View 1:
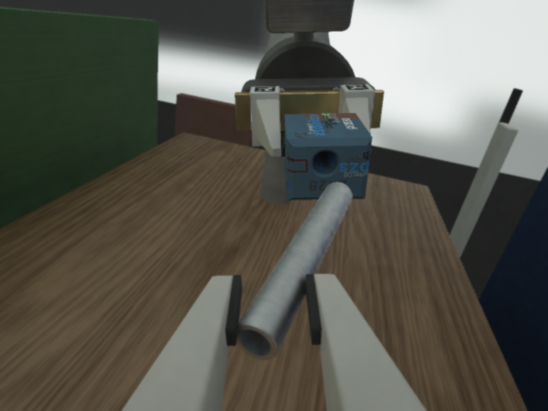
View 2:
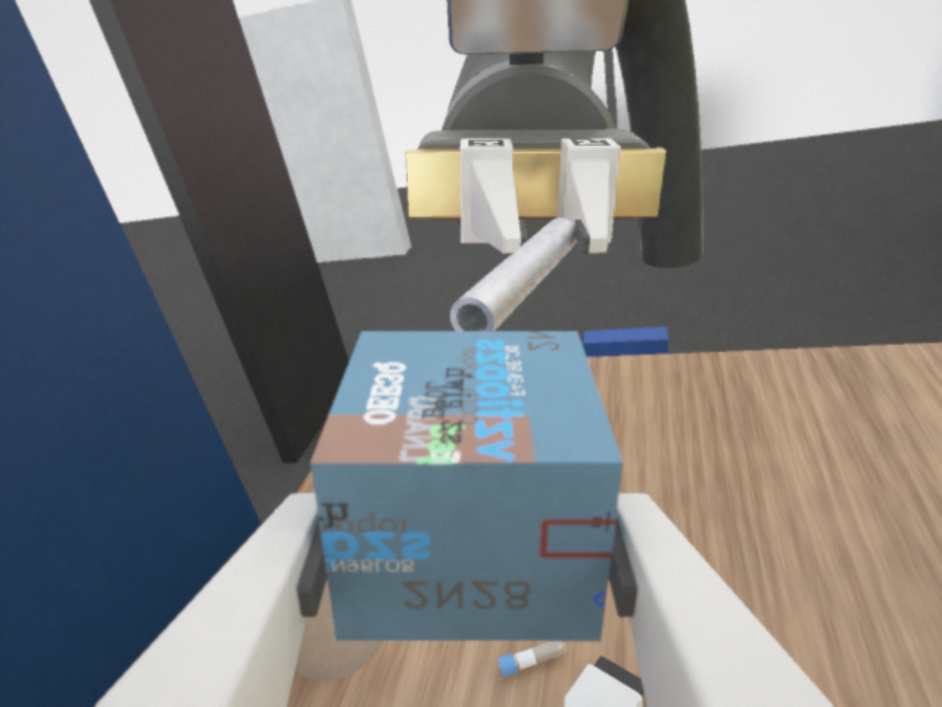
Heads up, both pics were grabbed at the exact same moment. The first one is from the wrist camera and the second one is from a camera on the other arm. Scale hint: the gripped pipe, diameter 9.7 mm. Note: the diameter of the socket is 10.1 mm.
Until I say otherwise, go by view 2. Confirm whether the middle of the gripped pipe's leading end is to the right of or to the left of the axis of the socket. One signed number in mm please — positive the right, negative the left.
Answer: -1.2
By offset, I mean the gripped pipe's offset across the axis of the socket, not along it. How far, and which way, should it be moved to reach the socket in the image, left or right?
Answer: 1.2 mm right
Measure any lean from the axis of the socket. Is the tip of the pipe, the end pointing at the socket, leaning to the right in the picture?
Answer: No
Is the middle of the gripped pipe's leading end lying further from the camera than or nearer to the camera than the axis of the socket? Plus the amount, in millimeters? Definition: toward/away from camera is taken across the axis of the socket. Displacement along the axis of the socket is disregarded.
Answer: 0.4 mm further
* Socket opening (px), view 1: (325, 163)
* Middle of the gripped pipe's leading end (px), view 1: (338, 195)
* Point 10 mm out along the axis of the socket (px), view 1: (328, 174)
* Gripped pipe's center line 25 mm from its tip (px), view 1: (316, 233)
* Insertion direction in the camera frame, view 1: [0.00, -0.50, 0.87]
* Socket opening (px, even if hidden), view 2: (478, 379)
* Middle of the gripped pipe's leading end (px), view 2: (471, 319)
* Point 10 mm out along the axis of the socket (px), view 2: (477, 352)
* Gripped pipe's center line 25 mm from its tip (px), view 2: (513, 280)
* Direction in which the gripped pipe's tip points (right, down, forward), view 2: [-0.39, 0.42, -0.82]
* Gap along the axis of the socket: 25.8 mm
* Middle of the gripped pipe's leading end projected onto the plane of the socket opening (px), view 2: (471, 381)
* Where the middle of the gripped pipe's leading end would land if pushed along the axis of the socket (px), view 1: (328, 164)
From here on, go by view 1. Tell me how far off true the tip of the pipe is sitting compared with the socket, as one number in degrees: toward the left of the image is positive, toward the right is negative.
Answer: -21°
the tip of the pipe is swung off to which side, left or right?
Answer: right
